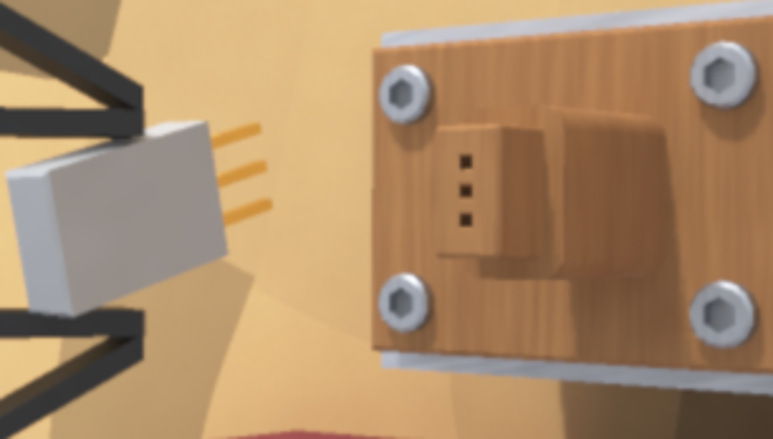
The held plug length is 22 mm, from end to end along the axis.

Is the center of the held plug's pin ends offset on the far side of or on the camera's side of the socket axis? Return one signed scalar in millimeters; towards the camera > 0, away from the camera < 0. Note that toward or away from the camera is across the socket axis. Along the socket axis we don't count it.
12.0
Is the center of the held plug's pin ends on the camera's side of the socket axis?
yes
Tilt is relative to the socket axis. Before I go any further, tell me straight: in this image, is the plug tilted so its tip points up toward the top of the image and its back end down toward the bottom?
Yes
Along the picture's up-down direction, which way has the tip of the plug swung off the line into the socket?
Upward
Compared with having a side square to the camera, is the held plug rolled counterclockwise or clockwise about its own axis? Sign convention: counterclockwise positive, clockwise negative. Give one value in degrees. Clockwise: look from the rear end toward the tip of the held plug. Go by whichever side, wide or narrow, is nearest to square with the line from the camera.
-14
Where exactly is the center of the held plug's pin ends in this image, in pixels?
(262, 165)
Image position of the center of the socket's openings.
(465, 191)
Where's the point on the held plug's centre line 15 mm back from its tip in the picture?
(111, 218)
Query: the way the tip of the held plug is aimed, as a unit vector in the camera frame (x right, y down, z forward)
[0.68, -0.24, 0.69]
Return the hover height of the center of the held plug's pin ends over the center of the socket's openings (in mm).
43.7
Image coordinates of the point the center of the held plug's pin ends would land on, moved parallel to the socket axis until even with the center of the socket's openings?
(591, 180)
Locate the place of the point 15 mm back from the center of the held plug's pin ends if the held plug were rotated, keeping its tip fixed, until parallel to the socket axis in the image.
(105, 158)
